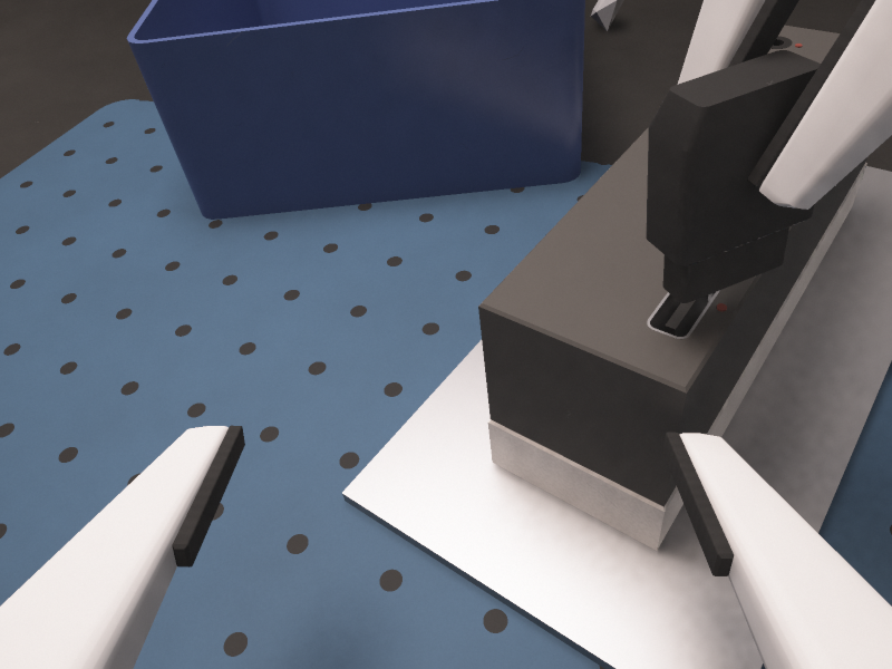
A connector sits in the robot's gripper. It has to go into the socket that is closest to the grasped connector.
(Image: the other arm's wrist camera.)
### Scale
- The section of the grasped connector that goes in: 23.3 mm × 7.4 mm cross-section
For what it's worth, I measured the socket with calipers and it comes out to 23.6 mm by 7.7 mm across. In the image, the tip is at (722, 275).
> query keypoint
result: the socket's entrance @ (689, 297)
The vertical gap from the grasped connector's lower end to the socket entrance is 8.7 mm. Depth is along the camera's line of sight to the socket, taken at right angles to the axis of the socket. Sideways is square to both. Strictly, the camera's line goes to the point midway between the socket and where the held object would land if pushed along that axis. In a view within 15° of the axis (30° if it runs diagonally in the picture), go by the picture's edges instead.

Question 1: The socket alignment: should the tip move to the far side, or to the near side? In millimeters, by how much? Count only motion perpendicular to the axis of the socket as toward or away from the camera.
1.9 mm to the far side

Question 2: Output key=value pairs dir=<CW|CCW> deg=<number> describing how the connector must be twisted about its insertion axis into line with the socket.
dir=CCW deg=32

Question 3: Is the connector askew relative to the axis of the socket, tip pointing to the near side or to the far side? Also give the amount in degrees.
3° to the near side

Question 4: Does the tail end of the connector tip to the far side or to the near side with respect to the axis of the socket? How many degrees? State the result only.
3° to the far side

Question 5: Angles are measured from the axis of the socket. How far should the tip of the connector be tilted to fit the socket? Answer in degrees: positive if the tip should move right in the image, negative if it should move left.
-4°

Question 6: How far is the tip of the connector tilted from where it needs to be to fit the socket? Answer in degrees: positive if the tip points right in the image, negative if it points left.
+4°
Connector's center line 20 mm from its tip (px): (732, 185)
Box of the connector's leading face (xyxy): [659, 246, 786, 306]
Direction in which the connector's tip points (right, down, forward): [0.16, 0.74, 0.65]
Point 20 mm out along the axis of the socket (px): (703, 218)
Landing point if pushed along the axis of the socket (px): (715, 307)
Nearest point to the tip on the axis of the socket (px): (695, 264)
